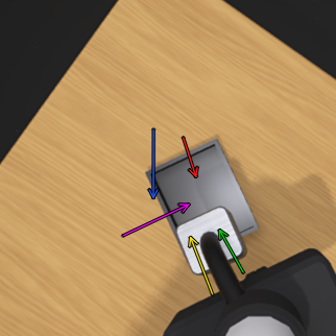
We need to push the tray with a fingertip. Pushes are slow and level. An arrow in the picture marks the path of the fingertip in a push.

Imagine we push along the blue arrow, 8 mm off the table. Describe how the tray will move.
It slides, and turns counterclockwise by about 25° (seen from above).
